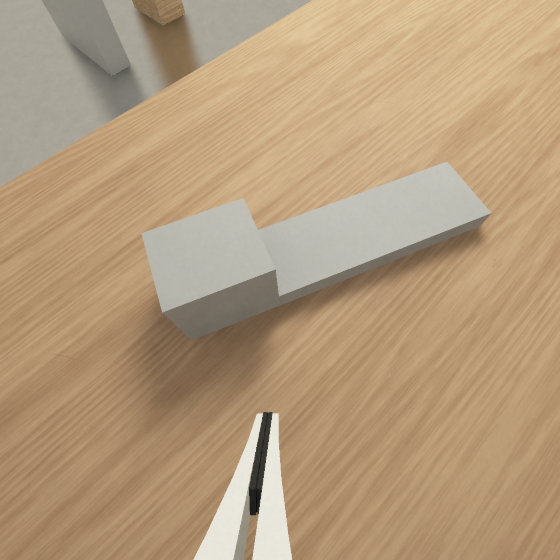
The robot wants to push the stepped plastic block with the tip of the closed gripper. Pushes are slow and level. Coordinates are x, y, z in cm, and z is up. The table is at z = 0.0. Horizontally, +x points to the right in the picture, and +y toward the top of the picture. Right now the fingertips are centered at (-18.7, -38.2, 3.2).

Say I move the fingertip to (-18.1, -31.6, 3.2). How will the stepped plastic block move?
It slides along with almost no turn.

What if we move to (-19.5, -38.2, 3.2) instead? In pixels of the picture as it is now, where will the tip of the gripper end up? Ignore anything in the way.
(245, 421)

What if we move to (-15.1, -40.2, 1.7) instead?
(368, 481)
